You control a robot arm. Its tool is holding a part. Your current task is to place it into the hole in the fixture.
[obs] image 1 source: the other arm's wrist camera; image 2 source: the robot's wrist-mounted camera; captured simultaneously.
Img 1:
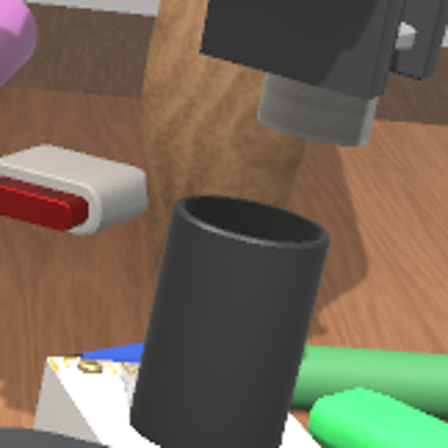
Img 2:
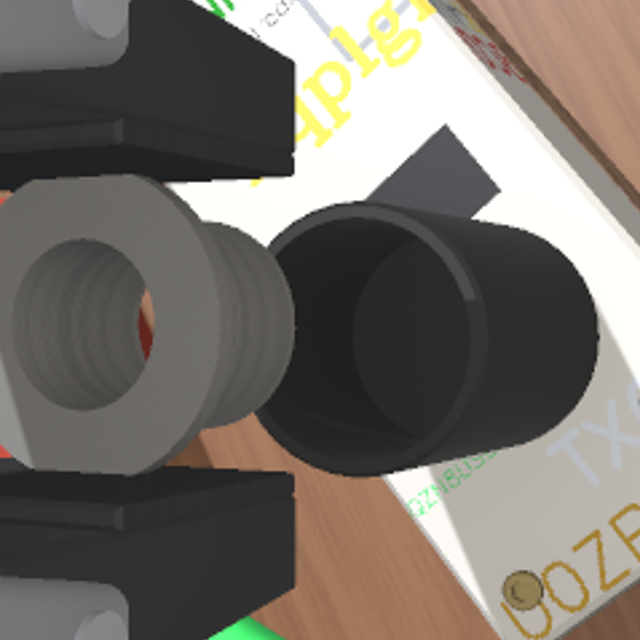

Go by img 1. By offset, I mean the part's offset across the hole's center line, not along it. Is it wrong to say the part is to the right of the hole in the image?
No

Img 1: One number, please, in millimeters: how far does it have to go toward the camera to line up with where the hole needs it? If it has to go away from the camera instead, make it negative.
-2.8 mm

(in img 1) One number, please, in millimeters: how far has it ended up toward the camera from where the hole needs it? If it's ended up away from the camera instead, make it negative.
+2.8 mm
